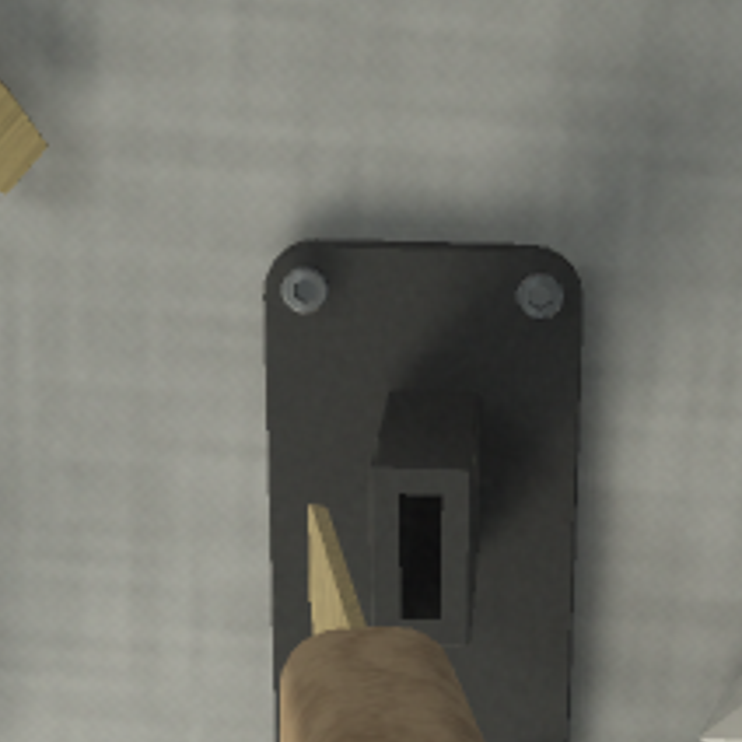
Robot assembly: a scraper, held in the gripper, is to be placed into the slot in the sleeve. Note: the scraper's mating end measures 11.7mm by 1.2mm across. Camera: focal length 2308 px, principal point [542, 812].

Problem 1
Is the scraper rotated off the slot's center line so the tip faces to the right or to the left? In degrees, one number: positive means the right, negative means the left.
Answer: -9.1

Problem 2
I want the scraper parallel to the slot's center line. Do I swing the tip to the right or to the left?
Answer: Right

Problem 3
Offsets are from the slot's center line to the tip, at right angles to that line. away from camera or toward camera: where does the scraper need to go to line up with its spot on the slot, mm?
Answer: away from camera, 22.2 mm

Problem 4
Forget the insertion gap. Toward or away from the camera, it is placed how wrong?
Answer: Too much toward the camera

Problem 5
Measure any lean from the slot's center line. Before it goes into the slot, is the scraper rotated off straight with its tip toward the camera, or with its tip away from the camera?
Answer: It's rotated with its tip away from the camera.

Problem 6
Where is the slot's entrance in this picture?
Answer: [420, 557]

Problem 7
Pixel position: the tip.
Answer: [312, 549]

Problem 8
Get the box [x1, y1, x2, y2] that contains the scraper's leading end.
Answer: [308, 504, 316, 594]

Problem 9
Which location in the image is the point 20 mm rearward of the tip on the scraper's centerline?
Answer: [333, 619]

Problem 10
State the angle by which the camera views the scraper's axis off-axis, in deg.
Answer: 16.2

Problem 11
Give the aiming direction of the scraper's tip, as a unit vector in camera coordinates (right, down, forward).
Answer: [-0.17, -0.37, 0.91]

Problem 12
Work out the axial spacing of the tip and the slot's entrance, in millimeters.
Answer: 67.0

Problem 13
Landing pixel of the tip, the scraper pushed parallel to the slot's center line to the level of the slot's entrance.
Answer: [369, 354]

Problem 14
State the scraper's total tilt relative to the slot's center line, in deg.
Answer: 10.6
